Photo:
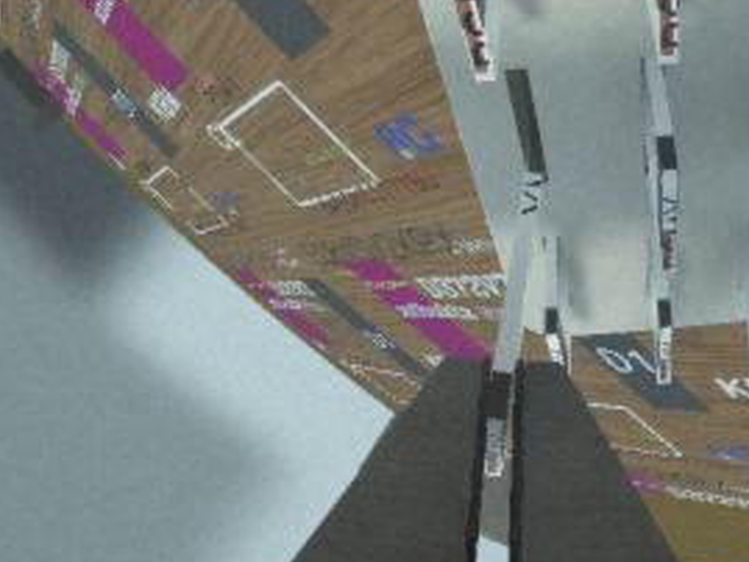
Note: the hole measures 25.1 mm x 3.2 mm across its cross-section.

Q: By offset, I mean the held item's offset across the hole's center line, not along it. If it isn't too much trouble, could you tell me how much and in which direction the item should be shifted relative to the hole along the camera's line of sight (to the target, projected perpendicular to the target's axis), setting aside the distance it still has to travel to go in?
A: 2.7 mm toward the camera
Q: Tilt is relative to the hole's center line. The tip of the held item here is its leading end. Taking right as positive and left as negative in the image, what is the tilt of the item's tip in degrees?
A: 6°
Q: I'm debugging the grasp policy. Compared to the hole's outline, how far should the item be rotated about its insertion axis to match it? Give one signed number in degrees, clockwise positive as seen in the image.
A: -11°
